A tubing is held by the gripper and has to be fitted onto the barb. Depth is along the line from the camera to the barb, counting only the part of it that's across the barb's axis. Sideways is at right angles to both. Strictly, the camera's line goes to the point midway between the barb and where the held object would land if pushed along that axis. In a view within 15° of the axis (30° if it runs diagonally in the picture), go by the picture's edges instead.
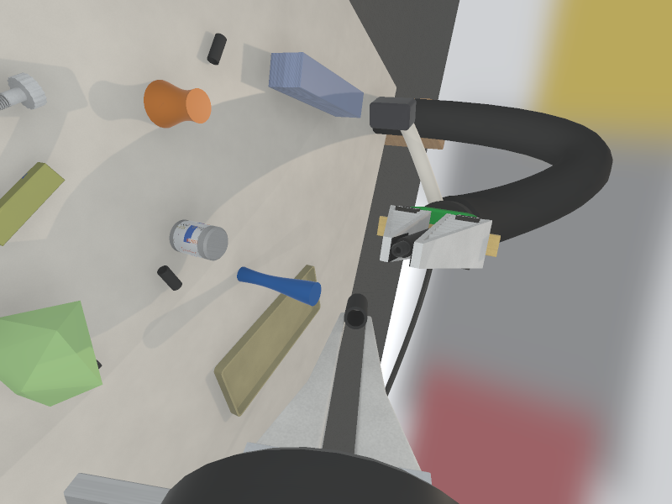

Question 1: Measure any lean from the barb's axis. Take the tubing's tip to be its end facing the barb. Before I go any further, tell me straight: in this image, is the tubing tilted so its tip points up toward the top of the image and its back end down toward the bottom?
Yes
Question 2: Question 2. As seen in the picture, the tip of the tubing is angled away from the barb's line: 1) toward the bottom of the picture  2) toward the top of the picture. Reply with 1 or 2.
2
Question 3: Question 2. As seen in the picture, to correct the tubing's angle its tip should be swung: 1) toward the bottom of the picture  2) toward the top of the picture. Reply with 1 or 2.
1
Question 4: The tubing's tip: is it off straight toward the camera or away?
Away, by 15°.
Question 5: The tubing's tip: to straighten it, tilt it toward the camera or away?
Toward, by 15°.
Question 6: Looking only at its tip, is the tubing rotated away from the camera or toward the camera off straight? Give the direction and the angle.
Away from the camera, 15°
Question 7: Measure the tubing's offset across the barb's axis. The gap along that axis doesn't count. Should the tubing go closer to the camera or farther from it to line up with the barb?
Closer
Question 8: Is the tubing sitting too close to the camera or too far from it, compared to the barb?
Too far
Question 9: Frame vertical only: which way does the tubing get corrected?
Toward the top
